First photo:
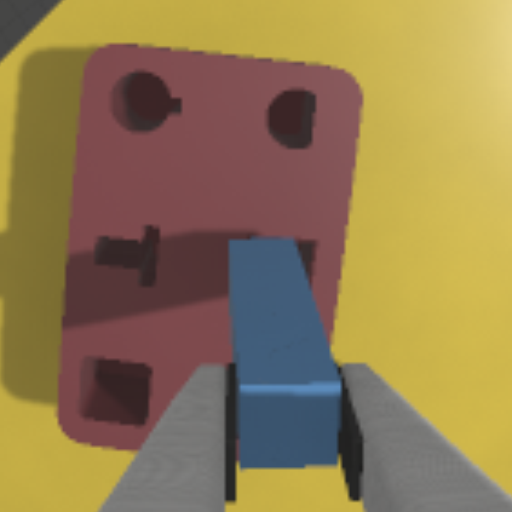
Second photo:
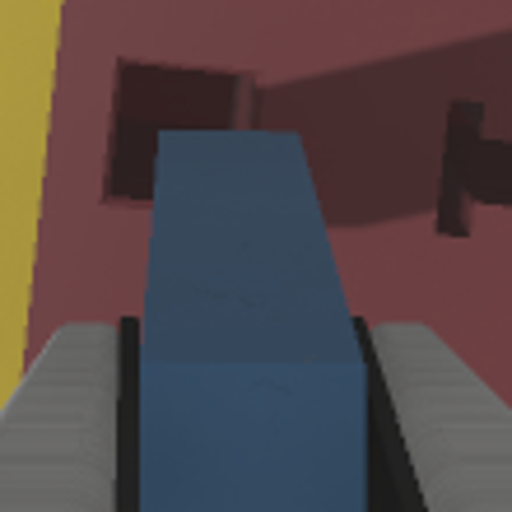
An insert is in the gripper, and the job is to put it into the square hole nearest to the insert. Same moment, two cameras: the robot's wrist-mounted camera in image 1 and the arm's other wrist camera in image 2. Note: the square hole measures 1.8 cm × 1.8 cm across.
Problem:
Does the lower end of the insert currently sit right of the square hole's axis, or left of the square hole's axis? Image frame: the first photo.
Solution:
Left
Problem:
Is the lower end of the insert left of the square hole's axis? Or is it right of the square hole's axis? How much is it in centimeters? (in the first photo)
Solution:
Left, 0.47 cm
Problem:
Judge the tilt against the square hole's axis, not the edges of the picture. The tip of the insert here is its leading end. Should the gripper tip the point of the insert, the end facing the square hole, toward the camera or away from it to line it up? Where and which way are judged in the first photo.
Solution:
Away from it
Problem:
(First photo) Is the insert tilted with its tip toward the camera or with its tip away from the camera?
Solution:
It's tilted 5° with its tip toward the camera.
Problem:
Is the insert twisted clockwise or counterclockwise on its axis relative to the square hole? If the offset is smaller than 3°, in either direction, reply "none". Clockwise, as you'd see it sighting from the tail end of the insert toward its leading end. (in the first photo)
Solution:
Counterclockwise
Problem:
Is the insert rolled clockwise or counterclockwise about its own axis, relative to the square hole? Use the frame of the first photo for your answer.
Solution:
Counterclockwise
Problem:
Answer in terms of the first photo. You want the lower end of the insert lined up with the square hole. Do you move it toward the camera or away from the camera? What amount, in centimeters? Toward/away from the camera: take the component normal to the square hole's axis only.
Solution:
Away, 0.48 cm
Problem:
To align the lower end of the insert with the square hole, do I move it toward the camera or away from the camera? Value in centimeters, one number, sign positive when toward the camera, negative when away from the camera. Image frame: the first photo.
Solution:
-0.48
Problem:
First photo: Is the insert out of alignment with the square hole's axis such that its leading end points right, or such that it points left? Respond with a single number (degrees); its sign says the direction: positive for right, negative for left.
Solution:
-1
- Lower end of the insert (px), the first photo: (261, 269)
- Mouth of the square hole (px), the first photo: (278, 270)
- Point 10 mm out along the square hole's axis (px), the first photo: (280, 280)
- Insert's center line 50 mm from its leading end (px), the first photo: (275, 348)
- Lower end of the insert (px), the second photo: (228, 201)
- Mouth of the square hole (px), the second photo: (182, 138)
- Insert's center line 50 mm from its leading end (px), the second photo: (239, 334)
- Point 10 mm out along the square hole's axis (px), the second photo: (184, 162)
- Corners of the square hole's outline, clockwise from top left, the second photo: (122, 64), (257, 78), (243, 213), (108, 198)
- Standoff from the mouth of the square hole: 1.31 cm
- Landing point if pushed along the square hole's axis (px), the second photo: (223, 169)
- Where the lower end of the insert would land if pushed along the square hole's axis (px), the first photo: (259, 257)
